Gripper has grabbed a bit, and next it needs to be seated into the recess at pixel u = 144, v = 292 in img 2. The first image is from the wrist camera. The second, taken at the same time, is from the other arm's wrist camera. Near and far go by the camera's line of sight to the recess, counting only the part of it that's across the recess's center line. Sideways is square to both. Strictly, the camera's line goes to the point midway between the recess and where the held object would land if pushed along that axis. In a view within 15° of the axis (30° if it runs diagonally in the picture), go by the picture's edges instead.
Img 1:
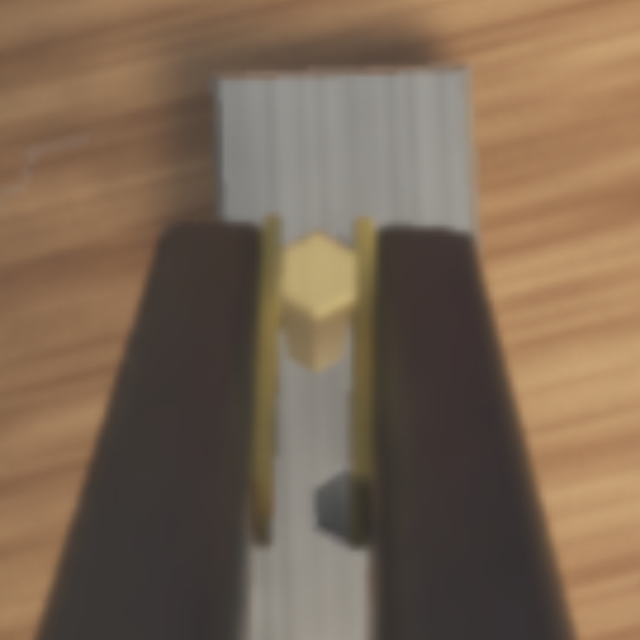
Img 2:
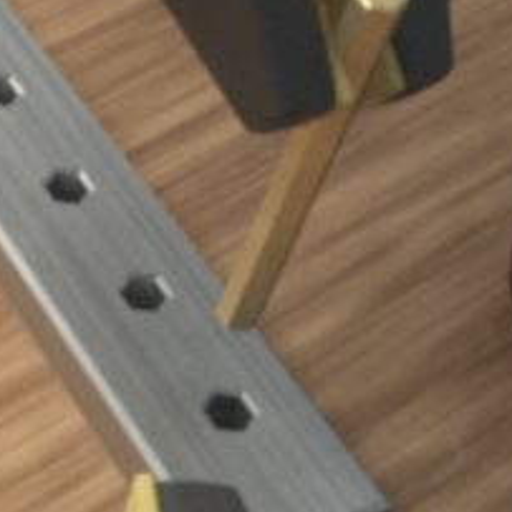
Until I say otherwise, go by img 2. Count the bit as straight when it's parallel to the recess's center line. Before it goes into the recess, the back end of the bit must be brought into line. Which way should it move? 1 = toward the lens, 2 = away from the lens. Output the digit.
2

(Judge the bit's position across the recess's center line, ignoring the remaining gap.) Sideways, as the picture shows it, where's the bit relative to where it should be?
Too far right

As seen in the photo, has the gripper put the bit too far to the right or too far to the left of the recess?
It has put it too far to the right.

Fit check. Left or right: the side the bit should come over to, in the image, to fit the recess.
Left

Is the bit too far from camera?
No

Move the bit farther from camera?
Yes

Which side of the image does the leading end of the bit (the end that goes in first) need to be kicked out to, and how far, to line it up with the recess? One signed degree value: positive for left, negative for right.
-2°

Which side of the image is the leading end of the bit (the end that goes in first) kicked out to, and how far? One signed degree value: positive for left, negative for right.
2°

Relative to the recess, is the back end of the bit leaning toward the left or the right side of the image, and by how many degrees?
Toward the right side, 2 degrees
